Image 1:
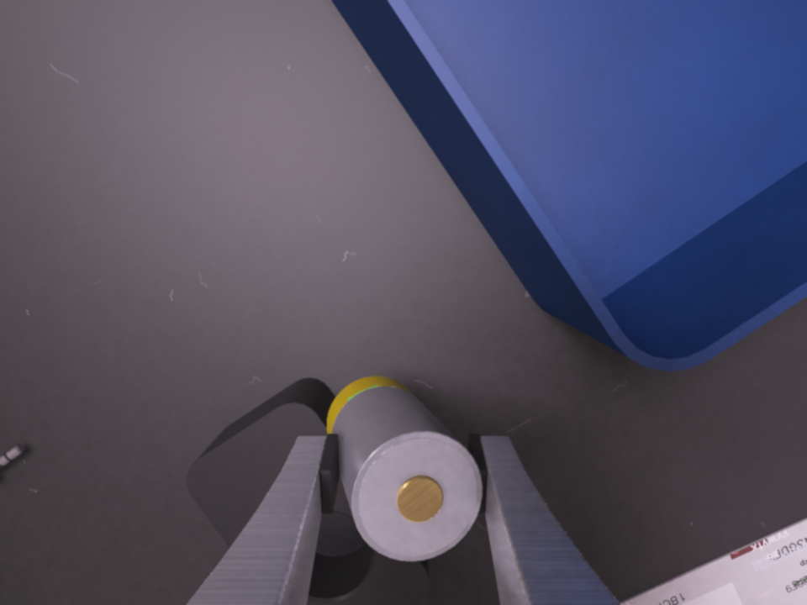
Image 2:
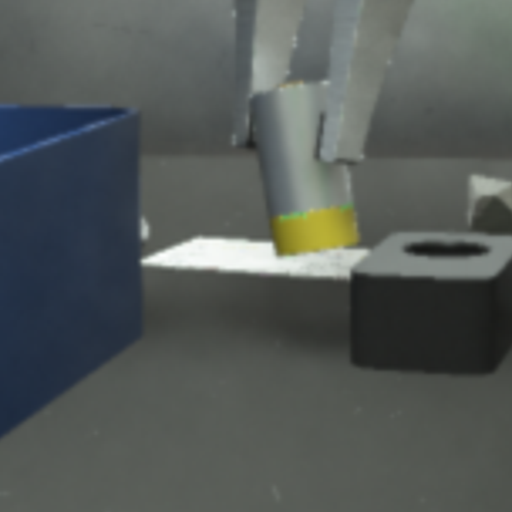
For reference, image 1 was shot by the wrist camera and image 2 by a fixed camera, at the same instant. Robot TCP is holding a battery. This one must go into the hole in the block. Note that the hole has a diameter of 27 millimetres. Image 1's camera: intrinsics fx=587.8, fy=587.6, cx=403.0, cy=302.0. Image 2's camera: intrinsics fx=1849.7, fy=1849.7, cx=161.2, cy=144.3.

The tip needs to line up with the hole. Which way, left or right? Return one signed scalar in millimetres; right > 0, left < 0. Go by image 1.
-6.2

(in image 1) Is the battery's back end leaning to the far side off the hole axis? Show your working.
Tip at (374, 422)
50 mm back along its center line: (419, 497)
If it were straight, that would be at (362, 506)
The difference has a component of 16.7 px to the near side
At about 4.99 px/mm, that's 16.7 / 4.99 = 3.3 mm
Its back end leans asin(3.3 / 50) = 4° that way, so its tip points to the far side
=> no

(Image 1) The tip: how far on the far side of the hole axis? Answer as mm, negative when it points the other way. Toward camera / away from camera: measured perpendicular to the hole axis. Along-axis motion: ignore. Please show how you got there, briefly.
Image 1: tip at (374, 422), hole at (324, 556)
Image 2: tip at (317, 250), hole at (446, 249)
Let g be the gap along the axis, d the offset away from image 1's camera, and s the offset to the right in image 1
s ≈ 6.2 mm
In image 1 it looks -35.5 mm out along the axis: 0.51 g + 0.86 d - 0.03 s = -35.5
In image 2 it looks -0.9 mm out along the axis: 0.98 g + 0.11 d + 0.15 s = -0.9
Solving: g = 2.9 mm, d = -42.8 mm
=> -42.8

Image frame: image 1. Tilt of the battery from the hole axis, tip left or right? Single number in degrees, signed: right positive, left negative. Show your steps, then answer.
Tip at (374, 422)
50 mm back along its center line: (419, 497)
If it were straight, that would be at (362, 506)
The difference has a component of 54.2 px right
At about 5.22 px/mm, that's 54.2 / 5.22 = 10.4 mm
Its back end leans asin(10.4 / 50) = 12° that way, so its tip points left
=> -12
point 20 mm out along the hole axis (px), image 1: (314, 599)
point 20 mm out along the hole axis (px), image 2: (446, 185)
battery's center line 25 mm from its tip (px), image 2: (303, 169)
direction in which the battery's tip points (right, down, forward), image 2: [0.17, 0.99, -0.03]
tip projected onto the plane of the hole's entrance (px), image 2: (317, 259)
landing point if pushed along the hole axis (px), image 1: (374, 419)

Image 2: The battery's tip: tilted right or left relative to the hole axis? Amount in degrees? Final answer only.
right, 10°

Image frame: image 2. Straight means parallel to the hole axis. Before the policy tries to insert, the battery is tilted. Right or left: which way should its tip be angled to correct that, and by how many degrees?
Left, 10 degrees
